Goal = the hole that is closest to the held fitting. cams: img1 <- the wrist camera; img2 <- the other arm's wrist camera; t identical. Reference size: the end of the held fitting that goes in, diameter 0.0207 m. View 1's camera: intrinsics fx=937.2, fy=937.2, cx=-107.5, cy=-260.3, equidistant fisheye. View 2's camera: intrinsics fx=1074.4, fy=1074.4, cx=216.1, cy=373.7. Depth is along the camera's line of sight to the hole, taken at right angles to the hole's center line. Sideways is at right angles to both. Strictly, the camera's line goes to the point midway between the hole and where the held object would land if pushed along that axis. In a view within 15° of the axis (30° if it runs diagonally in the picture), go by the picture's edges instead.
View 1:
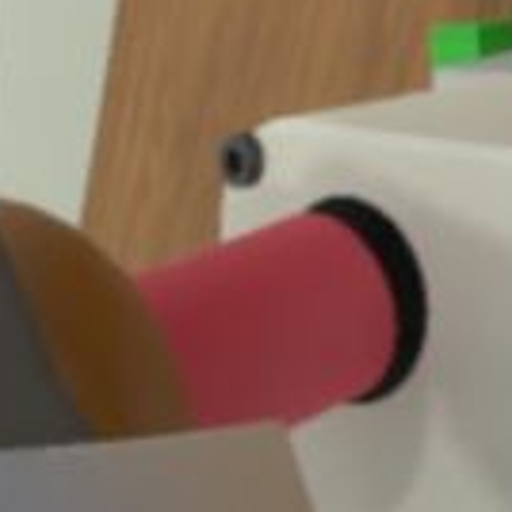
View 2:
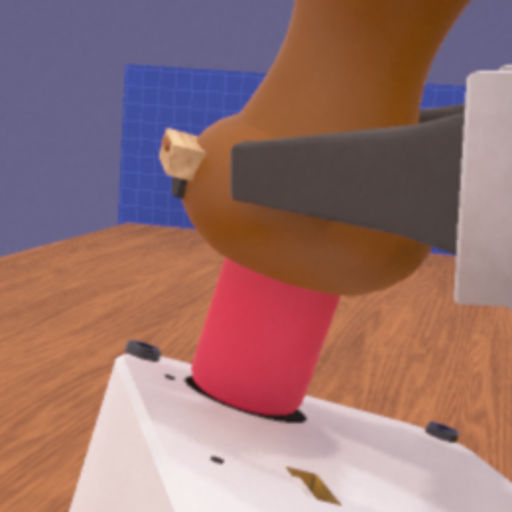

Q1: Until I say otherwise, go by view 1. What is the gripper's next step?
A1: Tilt the held fitting's tail end 7.2° toward the top of the picture and 7.1° nearer to the camera, pivoting on its tip. Then guide it straight in.
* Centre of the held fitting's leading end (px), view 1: (329, 302)
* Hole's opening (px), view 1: (345, 301)
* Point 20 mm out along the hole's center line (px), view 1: (184, 348)
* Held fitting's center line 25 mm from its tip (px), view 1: (109, 393)
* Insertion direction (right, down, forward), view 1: [0.96, 0.09, 0.28]
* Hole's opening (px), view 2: (245, 398)
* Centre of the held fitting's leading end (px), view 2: (245, 387)
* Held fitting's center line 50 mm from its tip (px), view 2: (337, 112)
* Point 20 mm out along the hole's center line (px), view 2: (281, 291)
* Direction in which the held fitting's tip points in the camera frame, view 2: [-0.29, 0.89, 0.36]
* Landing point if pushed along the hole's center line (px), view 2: (242, 397)
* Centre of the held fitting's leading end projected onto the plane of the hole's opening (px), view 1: (342, 298)
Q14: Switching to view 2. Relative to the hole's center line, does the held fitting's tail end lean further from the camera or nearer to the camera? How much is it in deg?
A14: Nearer, 10.1°
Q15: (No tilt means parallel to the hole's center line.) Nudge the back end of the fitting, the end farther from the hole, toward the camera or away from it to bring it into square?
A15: Away from it
